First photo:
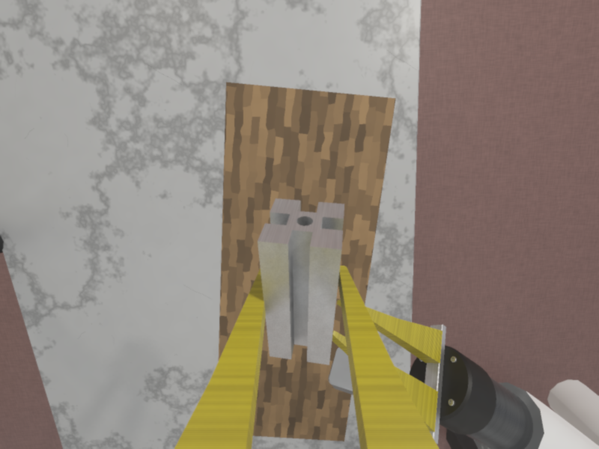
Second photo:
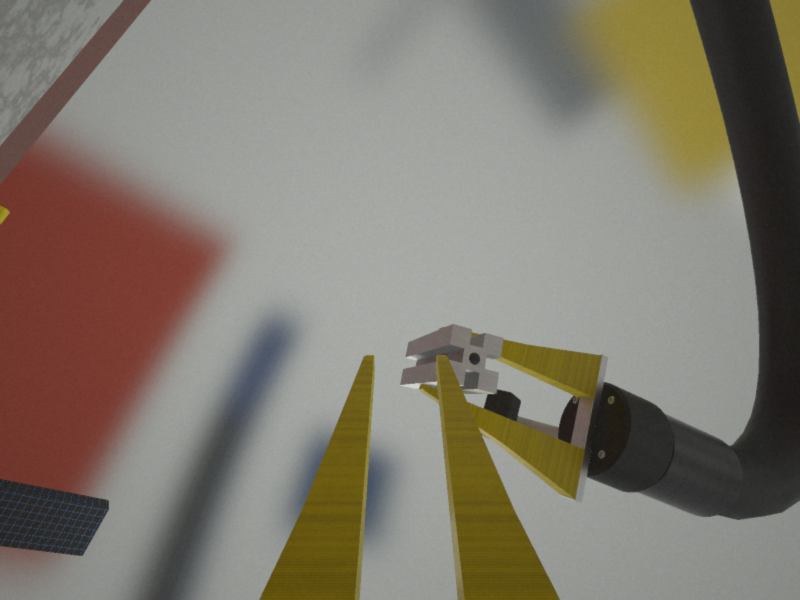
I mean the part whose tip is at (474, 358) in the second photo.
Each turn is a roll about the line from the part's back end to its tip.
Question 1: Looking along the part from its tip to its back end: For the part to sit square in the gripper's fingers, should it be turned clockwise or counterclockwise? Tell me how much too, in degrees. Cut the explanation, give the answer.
clockwise, 8.8 degrees
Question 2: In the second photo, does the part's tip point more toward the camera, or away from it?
toward
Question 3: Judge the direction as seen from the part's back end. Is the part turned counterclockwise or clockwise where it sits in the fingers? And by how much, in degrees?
clockwise, 8.8 degrees
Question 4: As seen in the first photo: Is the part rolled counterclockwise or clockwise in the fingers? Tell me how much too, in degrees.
clockwise, 8.8 degrees
